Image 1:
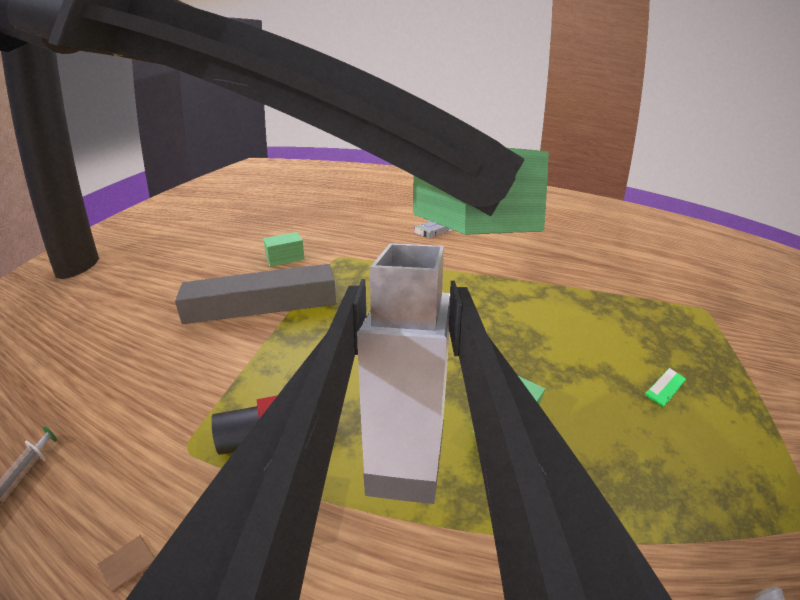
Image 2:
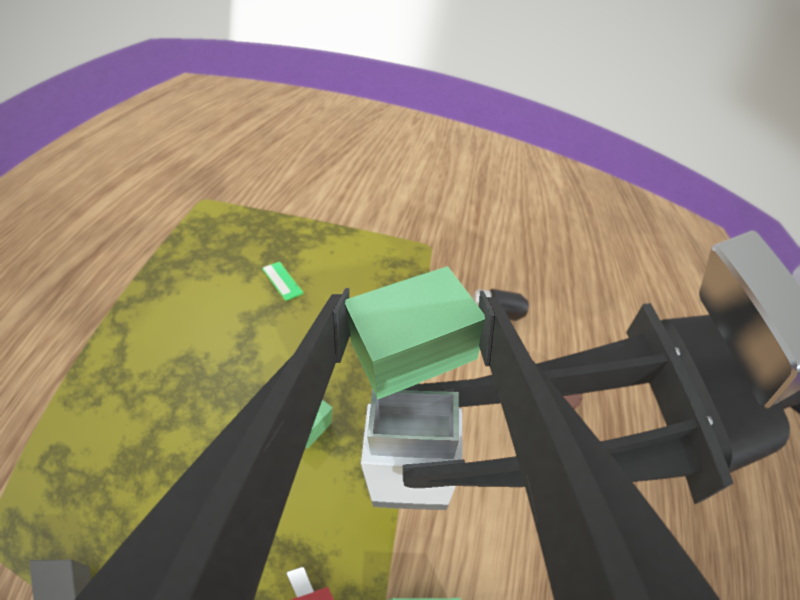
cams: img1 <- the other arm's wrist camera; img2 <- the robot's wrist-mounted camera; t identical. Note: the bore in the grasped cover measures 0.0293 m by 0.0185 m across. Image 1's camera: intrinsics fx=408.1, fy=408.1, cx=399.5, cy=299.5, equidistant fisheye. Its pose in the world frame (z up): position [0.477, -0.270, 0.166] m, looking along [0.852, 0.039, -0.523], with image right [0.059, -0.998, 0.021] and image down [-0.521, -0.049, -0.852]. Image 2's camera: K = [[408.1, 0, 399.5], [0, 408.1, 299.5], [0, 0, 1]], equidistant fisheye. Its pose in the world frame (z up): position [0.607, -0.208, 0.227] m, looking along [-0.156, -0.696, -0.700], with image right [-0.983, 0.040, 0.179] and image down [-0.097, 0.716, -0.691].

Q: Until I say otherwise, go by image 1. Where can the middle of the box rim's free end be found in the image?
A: x=410, y=255
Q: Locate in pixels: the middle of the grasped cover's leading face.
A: x=473, y=221
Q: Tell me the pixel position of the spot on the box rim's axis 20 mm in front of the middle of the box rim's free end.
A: x=411, y=183
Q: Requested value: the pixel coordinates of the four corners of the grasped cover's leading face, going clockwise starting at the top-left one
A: x=413, y=214, x=479, y=212, x=544, y=231, x=464, y=235
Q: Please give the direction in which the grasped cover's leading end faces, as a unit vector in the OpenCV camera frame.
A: [0.00, 0.94, 0.34]
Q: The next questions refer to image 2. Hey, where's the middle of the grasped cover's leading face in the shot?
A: x=413, y=351
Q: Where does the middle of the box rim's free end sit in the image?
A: x=414, y=414
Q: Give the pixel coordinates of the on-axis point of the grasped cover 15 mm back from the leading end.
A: x=413, y=321
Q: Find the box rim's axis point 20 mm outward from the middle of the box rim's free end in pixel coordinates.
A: x=415, y=380
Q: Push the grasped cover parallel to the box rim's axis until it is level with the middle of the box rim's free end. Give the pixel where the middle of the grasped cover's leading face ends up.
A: x=413, y=368
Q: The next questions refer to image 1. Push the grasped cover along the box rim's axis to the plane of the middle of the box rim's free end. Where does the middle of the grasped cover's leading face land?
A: x=471, y=257
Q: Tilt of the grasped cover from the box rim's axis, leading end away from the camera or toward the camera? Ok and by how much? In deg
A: 0°
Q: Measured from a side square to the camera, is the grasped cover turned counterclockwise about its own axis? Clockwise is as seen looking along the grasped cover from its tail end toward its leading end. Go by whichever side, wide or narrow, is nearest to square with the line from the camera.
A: yes
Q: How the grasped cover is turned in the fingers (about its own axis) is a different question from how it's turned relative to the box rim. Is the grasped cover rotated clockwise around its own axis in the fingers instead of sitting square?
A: no
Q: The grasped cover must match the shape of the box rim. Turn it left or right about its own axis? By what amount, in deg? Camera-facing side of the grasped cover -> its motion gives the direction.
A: left, 27°
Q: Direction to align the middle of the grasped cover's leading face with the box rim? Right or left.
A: left
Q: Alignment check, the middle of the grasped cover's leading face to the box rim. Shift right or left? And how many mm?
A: left, 17.0 mm
